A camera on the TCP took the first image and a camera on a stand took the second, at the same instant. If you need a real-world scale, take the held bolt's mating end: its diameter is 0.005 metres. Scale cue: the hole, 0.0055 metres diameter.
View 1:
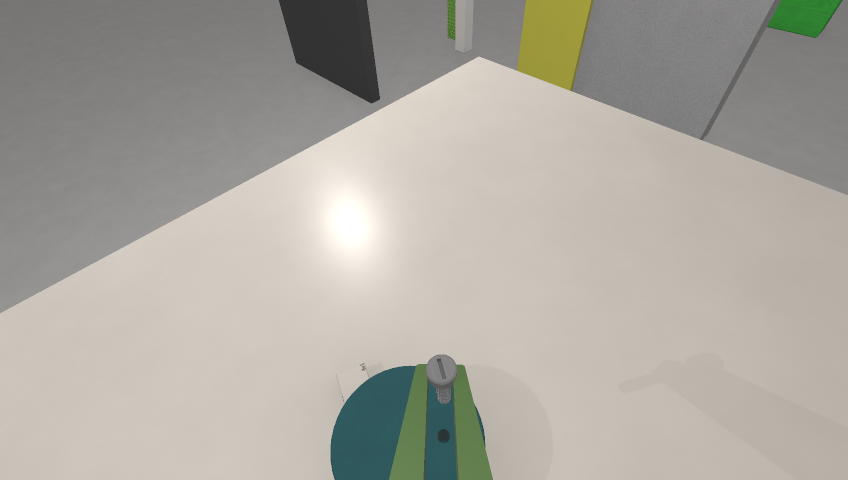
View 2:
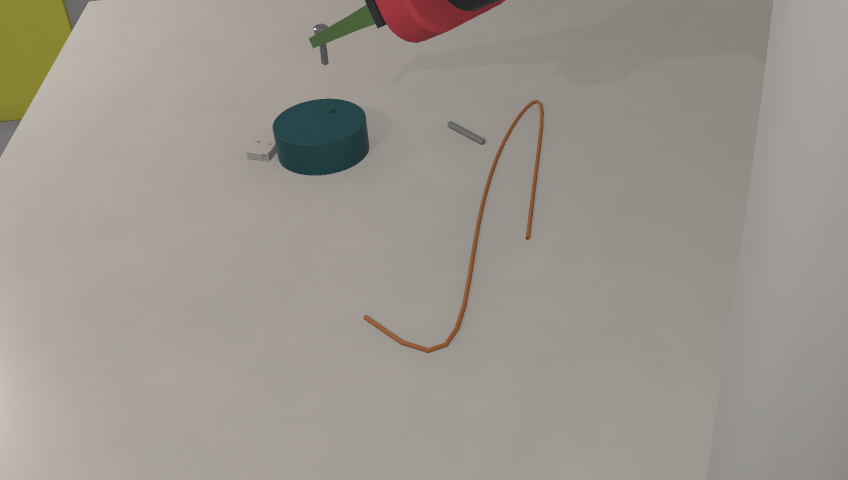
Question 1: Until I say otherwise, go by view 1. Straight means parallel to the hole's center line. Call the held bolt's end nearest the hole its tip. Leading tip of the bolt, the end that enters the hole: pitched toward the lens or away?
Away

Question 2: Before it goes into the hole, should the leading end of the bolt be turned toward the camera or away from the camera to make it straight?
toward

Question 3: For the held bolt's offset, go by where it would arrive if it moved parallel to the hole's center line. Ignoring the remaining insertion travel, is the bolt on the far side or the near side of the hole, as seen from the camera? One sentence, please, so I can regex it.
It is on the far side.

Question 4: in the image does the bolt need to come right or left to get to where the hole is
left

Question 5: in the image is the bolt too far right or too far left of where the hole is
too far right

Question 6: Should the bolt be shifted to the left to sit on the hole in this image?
Yes
